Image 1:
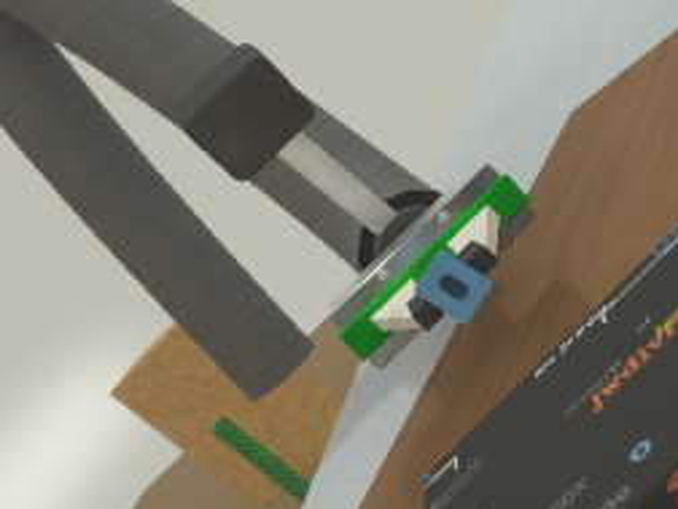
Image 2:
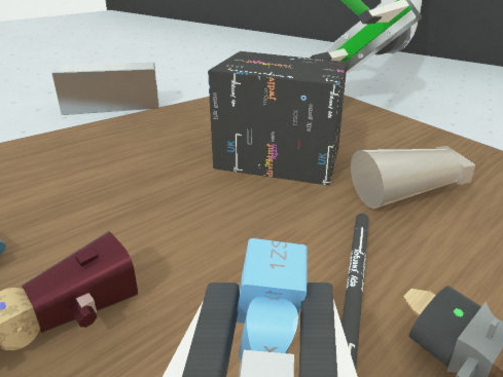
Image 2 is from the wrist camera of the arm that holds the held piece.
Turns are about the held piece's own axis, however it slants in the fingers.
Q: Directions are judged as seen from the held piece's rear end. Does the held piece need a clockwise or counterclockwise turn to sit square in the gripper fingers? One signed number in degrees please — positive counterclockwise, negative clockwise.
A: 12
